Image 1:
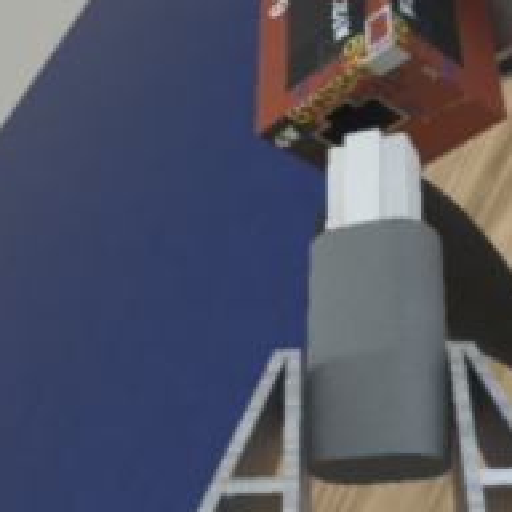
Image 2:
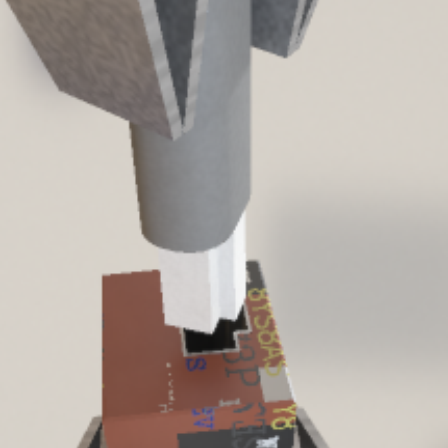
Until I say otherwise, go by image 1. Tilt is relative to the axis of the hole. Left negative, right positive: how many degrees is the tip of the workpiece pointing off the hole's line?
2°
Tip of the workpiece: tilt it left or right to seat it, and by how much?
Left by 2°
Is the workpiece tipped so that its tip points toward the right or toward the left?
Its tip points toward the right.
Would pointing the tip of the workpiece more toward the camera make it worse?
Yes
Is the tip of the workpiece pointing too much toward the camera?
Yes
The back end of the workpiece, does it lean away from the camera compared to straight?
Yes
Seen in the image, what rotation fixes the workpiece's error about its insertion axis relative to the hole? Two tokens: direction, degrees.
anticlockwise 24
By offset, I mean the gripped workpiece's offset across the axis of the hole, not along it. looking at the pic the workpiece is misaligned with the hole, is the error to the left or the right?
to the right
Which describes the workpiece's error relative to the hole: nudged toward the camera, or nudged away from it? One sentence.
It's nudged toward the camera.
